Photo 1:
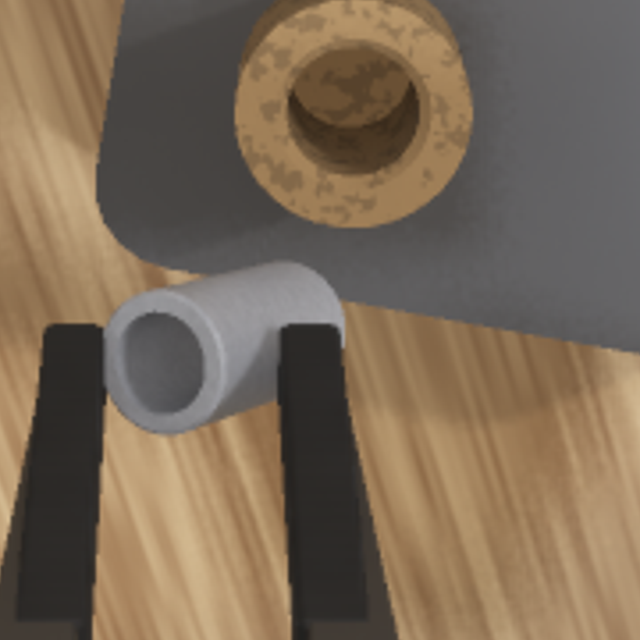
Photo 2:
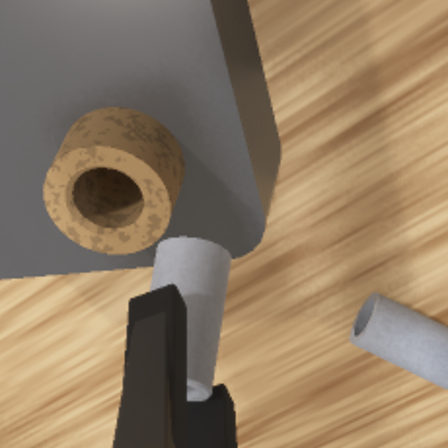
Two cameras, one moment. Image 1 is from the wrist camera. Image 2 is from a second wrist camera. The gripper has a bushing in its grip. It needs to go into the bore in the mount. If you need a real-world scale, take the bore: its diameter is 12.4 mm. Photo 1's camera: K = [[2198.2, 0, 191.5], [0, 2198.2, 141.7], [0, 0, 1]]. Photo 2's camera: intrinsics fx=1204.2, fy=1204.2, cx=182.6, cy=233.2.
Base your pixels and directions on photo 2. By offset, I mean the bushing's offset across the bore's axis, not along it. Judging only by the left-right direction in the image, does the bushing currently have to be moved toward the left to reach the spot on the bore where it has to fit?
Yes
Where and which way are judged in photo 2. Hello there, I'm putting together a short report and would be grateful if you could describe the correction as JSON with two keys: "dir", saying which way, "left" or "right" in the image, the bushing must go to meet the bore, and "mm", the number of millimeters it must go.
{"dir": "left", "mm": 16}
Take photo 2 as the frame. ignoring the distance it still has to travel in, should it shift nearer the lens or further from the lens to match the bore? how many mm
further from the lens, 6 mm
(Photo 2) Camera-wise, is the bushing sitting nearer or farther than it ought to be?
nearer
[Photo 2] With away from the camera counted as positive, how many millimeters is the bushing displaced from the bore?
-6 mm
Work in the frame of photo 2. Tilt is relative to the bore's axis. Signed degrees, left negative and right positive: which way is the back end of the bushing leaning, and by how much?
+9°
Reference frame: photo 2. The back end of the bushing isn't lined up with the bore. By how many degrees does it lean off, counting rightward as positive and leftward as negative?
+9°
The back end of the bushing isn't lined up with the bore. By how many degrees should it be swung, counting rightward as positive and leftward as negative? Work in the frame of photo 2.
-9°
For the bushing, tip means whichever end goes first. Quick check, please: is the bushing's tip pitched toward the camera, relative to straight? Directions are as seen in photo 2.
Yes
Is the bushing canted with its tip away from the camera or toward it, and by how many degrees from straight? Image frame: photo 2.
Tip toward the camera, 27°
